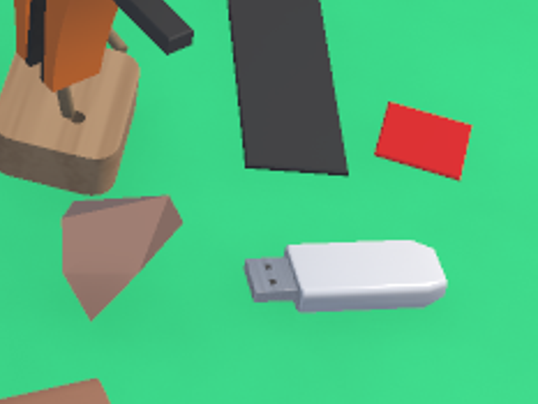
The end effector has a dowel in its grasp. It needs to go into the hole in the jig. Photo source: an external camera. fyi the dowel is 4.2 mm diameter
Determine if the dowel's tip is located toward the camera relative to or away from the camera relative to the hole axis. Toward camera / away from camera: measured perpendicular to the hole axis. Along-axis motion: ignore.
toward
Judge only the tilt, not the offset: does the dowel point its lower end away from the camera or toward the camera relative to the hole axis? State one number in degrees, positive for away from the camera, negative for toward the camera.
18
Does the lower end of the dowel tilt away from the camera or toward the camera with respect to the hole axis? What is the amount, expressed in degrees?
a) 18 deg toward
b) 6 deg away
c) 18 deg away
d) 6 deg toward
c
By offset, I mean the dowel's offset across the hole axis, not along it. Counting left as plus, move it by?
-2.7 mm
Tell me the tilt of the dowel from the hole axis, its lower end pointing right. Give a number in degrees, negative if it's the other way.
8
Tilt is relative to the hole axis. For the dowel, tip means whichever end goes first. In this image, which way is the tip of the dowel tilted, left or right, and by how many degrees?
Right, 8 degrees
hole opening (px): (76, 117)
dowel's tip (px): (68, 112)
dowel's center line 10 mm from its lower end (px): (64, 96)
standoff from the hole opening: 3.7 mm
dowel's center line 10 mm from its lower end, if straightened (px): (70, 88)
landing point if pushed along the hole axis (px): (67, 121)
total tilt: 20 deg
